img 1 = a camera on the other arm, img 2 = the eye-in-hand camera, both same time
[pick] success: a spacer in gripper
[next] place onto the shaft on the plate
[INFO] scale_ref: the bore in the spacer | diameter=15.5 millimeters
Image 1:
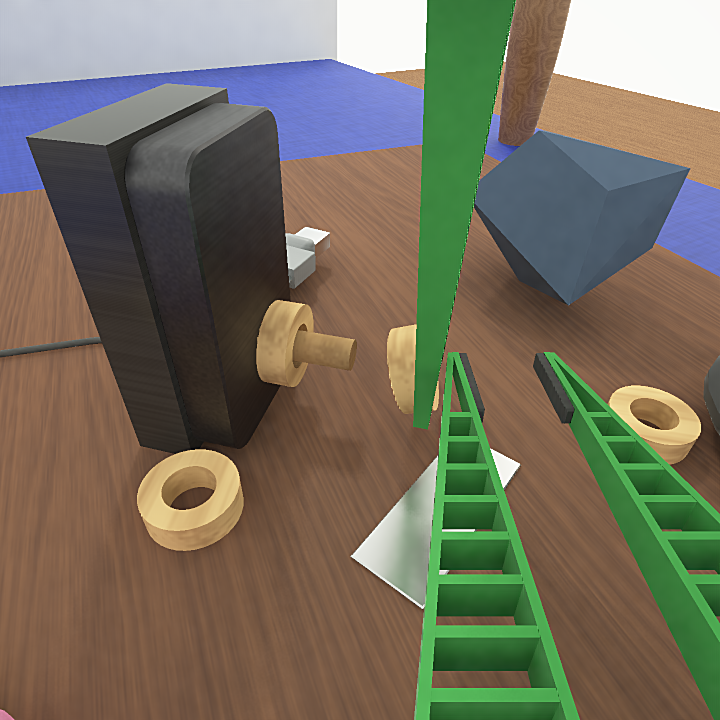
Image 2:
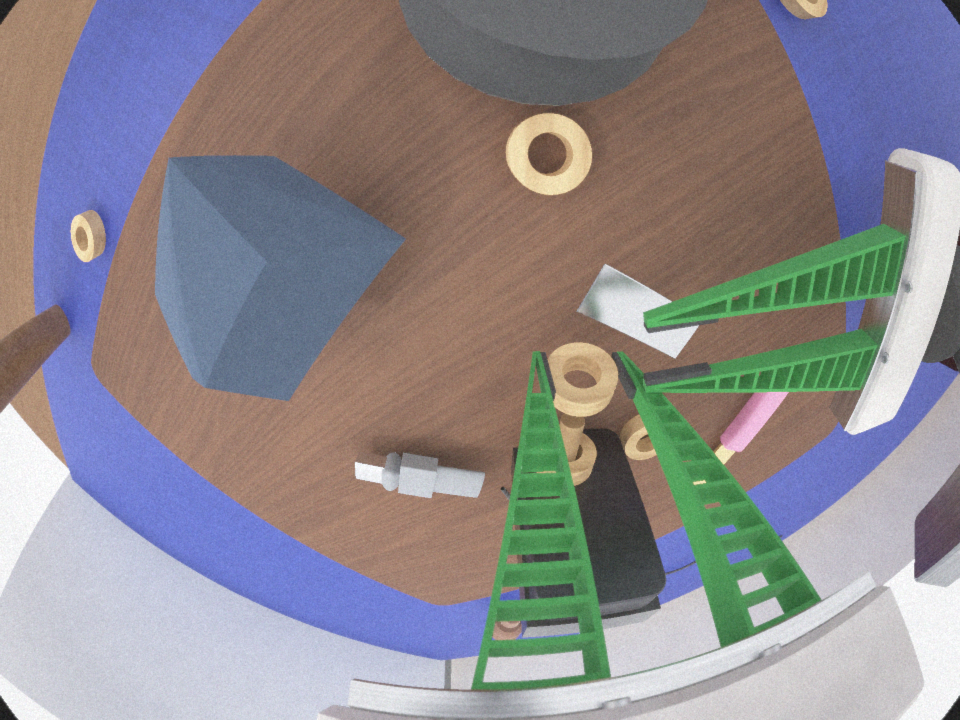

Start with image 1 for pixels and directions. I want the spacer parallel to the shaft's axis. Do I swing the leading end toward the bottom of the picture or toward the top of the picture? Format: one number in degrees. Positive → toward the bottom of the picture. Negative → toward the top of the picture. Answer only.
-18.2

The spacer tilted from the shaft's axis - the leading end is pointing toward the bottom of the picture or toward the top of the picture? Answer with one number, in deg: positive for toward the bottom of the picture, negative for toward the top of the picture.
18.2

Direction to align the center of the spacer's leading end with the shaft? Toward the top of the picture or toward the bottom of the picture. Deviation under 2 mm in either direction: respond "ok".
Up

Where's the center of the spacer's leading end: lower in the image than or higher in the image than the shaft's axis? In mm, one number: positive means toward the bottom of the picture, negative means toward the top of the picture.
2.5

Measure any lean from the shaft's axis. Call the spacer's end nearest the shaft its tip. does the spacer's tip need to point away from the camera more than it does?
no

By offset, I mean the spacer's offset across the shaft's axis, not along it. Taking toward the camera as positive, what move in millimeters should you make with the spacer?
1.6 mm
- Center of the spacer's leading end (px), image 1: (399, 371)
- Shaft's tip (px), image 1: (352, 355)
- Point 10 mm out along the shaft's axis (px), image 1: (382, 360)
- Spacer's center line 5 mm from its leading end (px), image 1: (414, 369)
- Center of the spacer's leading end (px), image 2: (578, 385)
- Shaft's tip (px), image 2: (573, 419)
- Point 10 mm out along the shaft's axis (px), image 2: (576, 402)
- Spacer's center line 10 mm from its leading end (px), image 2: (582, 371)
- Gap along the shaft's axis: 16.1 mm
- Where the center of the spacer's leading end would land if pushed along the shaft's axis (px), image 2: (572, 415)
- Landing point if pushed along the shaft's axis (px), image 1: (352, 362)

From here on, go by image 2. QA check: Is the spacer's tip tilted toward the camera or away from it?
The tip is tilted 19.9° away from the camera.

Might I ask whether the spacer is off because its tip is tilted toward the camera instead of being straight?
No
